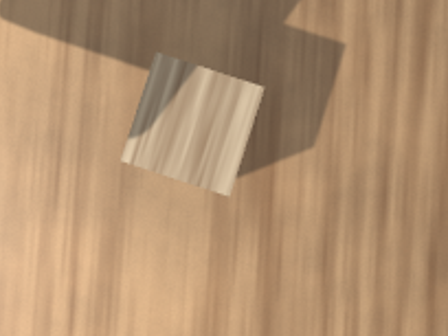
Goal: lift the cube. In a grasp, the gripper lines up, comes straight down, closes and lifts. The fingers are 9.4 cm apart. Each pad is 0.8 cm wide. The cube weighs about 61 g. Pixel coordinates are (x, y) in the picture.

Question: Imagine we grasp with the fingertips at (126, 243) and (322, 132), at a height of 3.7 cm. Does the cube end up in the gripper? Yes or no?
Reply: No
